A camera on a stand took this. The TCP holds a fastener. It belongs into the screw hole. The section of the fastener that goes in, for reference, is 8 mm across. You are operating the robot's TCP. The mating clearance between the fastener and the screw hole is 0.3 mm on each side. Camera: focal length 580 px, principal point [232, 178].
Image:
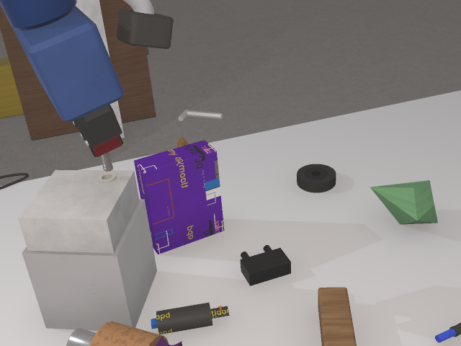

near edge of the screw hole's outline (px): [107, 179]
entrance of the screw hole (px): [107, 176]
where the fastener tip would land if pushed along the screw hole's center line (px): [109, 176]
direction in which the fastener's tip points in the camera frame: [0.07, 0.86, 0.51]
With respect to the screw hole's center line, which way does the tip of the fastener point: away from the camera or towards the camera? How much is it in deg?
0.3° towards
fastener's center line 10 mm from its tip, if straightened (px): [106, 158]
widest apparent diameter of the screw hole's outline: 11 px
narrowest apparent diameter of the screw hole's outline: 5 px
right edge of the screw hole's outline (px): [112, 175]
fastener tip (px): [108, 169]
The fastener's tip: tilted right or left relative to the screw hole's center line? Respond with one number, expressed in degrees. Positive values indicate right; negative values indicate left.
0.1
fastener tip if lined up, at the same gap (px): [105, 170]
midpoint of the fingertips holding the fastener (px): [104, 143]
